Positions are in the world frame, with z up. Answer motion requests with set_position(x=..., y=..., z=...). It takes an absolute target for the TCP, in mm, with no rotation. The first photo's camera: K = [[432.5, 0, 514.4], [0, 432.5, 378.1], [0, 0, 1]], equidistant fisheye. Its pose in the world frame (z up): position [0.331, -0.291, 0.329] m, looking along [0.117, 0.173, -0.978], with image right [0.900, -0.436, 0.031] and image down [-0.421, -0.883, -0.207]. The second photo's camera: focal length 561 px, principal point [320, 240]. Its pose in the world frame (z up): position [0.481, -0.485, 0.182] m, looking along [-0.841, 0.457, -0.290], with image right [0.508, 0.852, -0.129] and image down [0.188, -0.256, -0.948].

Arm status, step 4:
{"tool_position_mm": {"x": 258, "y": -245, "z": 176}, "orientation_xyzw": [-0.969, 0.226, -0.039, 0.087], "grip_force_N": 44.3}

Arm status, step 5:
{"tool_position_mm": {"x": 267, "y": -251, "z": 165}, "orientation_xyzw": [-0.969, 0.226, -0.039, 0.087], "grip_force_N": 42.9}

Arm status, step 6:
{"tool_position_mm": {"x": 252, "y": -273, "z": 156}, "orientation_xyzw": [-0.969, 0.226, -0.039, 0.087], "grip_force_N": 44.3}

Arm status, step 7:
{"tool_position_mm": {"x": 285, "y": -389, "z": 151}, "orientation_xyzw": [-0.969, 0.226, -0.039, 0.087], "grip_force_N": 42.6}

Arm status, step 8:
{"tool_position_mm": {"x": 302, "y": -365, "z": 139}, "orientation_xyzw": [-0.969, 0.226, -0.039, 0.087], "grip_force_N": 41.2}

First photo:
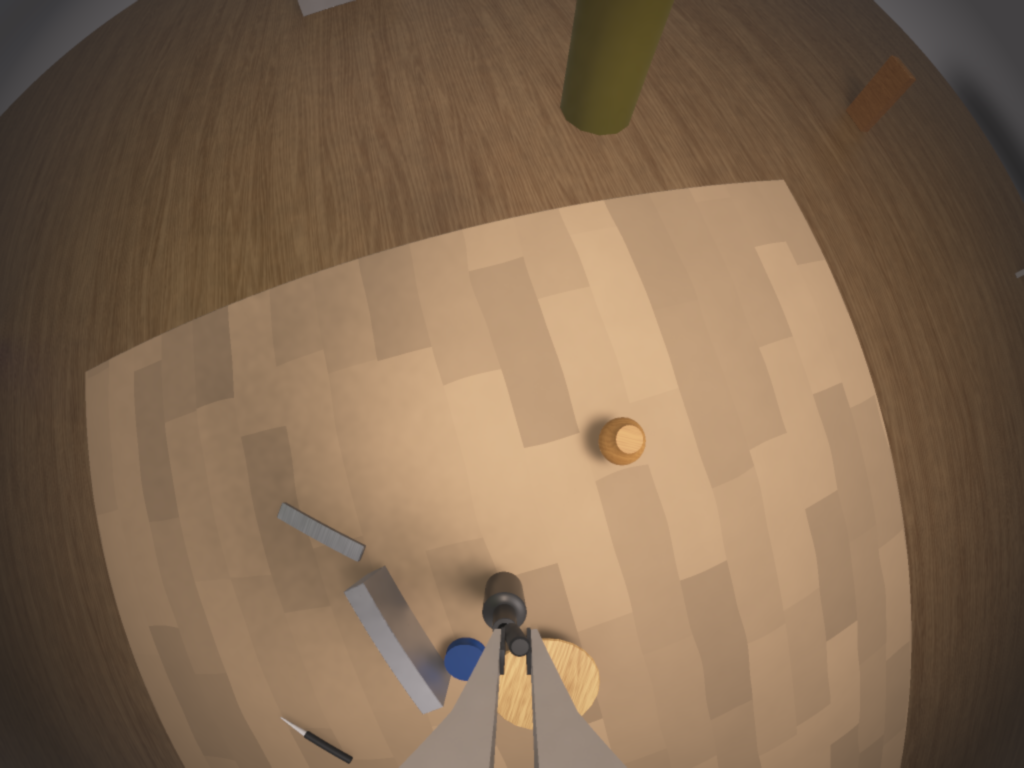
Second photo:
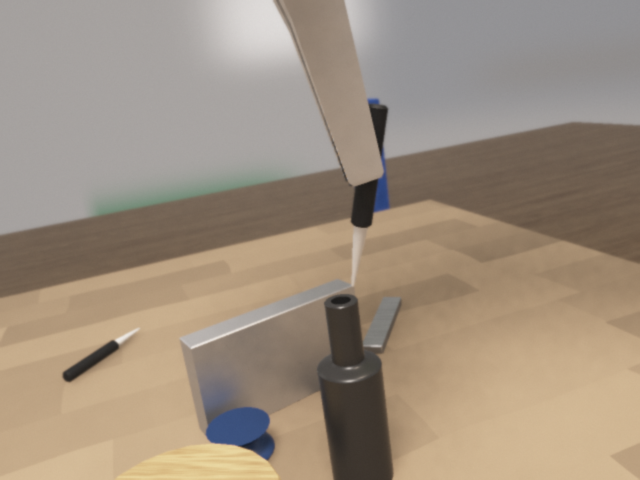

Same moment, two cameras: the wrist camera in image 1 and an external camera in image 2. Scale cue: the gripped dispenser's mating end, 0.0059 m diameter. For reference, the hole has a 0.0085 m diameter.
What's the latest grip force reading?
41.2 N

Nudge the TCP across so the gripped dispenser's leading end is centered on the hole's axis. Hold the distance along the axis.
set_position(x=298, y=-369, z=139)
